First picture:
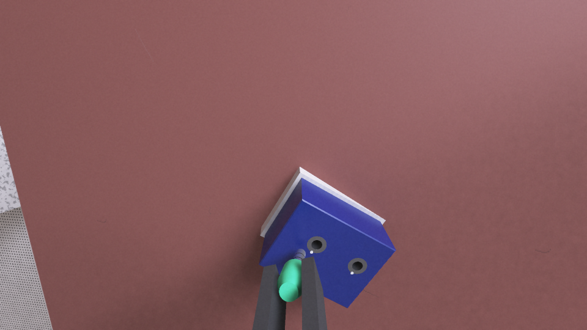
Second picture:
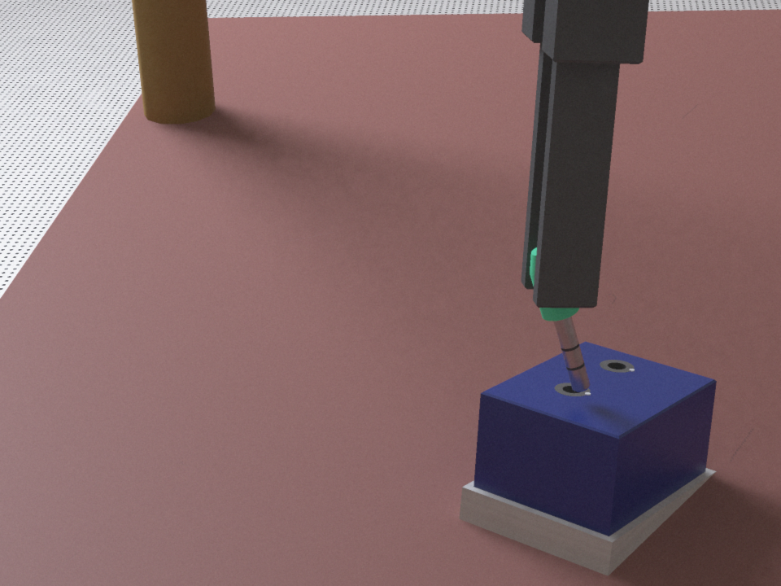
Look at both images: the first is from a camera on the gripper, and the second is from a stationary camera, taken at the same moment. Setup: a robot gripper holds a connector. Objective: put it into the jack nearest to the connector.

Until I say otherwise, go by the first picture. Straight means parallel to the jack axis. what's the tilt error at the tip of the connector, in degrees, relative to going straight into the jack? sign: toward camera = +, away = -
-19°
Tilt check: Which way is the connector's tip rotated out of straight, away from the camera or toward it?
The tip is rotated 19° away from the camera.
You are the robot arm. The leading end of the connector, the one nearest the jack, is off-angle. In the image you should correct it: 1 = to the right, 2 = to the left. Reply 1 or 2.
2
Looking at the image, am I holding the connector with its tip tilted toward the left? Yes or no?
No
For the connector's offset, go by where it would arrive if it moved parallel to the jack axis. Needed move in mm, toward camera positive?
2.4 mm
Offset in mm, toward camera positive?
-2.4 mm
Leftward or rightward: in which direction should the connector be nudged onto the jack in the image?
Rightward
